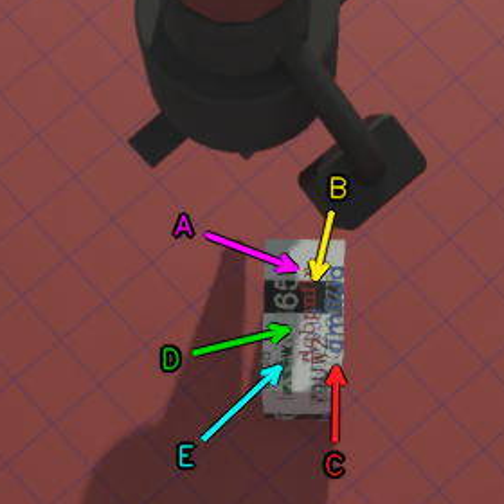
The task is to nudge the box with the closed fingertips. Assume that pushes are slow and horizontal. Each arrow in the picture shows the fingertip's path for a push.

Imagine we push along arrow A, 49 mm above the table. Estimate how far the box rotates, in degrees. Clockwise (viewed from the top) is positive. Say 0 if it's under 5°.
17
